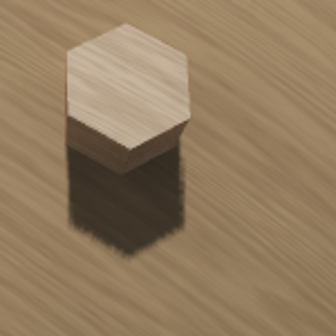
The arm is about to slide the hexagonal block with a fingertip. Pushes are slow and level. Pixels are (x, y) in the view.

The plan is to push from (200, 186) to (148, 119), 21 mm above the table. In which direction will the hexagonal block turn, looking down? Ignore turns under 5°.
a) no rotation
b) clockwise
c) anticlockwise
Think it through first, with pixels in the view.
In the view, it goes mostly up.
The center of mass is at (123, 100). Projected to the push's height, it's at (125, 94).
The push's line passes through the center of mass.
Pushing up, through the center of mass, slides it with almost no turn.
Answer: a
